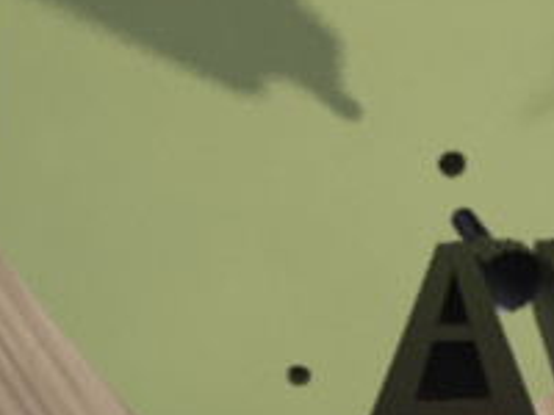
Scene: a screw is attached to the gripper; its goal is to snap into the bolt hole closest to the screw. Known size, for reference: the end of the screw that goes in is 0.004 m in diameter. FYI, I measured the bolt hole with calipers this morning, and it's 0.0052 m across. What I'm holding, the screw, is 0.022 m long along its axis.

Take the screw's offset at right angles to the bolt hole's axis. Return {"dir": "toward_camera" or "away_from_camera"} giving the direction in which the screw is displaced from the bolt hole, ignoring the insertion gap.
{"dir": "away_from_camera"}
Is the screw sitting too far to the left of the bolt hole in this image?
Yes
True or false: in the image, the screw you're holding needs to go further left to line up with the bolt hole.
False
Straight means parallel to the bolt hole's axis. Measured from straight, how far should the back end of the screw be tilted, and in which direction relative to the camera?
4°, toward the camera
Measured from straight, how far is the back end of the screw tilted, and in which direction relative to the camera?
4°, away from the camera
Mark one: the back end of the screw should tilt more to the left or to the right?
left
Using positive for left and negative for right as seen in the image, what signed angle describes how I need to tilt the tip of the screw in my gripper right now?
-9°
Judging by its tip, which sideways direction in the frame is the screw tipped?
Left
